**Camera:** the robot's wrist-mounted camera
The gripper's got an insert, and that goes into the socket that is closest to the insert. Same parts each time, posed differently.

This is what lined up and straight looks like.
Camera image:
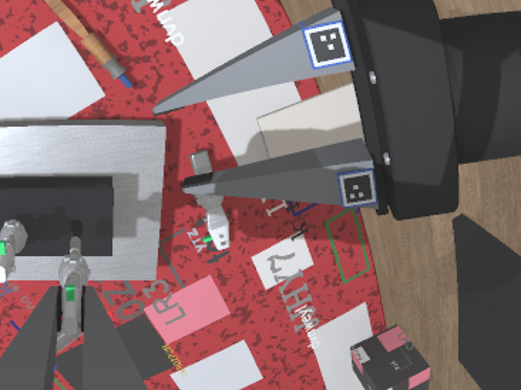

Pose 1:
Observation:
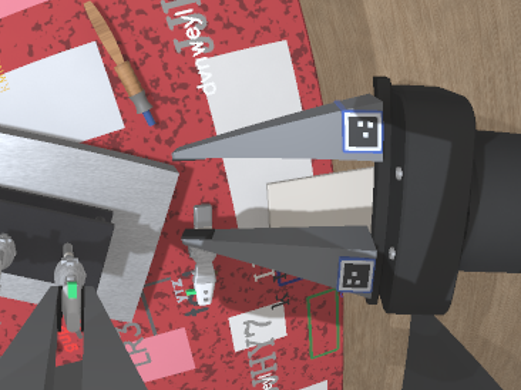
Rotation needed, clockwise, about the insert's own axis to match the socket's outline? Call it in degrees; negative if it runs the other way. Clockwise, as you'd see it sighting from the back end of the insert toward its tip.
12
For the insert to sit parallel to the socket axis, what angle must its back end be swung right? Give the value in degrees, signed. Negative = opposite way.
-5
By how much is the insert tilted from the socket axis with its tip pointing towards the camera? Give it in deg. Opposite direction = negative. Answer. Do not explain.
-3
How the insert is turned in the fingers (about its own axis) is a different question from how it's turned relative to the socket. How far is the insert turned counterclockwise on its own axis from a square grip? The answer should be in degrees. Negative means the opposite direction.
-1
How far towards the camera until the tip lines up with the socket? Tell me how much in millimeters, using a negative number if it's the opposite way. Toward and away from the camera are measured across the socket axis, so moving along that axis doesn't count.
-5
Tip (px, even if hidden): (67, 252)
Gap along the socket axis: 3 mm

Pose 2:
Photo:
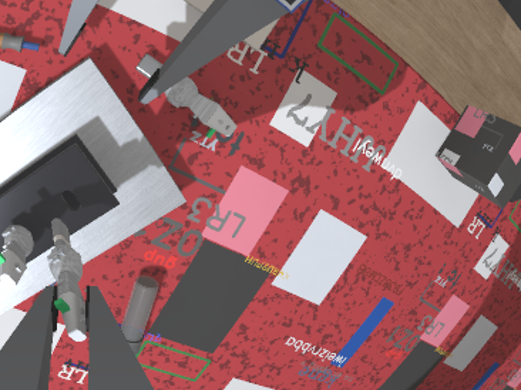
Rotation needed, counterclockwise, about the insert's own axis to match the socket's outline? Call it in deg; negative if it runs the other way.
3
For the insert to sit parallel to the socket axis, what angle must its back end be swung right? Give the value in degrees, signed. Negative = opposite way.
-10
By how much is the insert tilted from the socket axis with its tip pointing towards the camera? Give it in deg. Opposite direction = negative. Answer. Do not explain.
13
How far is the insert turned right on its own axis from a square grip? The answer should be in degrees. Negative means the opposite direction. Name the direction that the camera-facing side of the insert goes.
-31
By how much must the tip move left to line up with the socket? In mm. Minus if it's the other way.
-4
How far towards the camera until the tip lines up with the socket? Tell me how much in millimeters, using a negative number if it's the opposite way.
6
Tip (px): (59, 225)
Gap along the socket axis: 16 mm

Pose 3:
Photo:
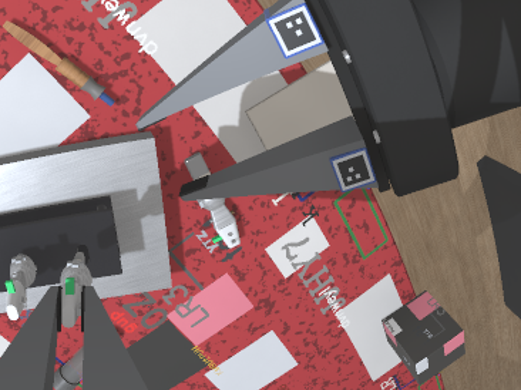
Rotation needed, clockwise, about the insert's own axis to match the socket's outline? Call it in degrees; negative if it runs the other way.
-10
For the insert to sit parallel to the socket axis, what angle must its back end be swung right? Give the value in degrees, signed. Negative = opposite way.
3
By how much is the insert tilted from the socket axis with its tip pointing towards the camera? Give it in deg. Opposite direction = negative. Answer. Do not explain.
-11
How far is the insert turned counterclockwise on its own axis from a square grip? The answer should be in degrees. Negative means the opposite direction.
0
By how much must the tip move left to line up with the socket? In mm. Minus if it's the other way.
-2
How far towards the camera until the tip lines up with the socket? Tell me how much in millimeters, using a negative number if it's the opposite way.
-5
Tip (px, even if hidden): (79, 261)
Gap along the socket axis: 16 mm

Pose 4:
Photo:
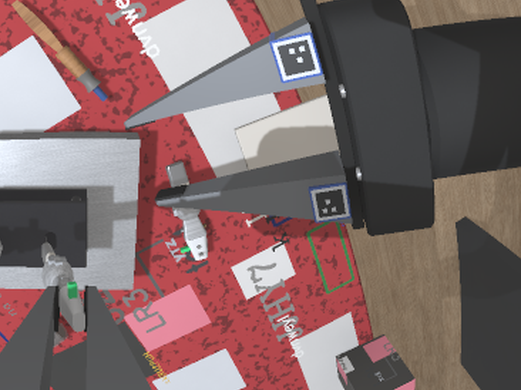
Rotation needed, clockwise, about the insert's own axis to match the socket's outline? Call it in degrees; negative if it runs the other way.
0
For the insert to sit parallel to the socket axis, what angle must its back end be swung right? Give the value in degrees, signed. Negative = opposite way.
-15
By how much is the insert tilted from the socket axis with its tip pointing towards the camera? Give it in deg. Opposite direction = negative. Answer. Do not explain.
-8
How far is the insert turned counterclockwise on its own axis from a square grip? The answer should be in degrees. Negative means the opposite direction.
1
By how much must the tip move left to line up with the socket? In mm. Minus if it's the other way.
-1
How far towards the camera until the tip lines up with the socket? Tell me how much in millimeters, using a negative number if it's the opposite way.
-4
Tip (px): (46, 252)
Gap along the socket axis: 19 mm

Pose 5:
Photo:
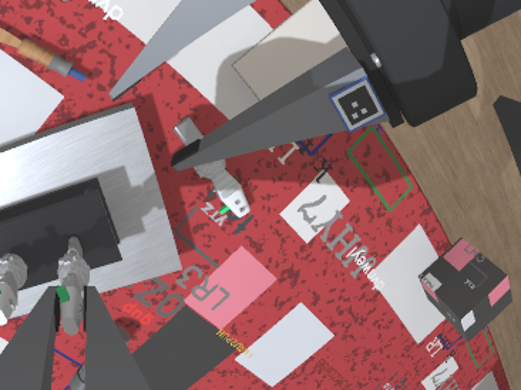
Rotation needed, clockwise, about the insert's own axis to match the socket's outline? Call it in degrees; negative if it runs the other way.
0
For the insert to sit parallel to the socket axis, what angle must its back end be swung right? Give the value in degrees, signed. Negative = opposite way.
0
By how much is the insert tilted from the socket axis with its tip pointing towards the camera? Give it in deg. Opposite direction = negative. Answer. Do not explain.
0
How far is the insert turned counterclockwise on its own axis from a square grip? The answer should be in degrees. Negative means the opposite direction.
19
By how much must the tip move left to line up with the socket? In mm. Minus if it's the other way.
0
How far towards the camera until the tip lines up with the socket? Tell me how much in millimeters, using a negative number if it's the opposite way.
0
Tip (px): (76, 245)
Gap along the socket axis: 0 mm
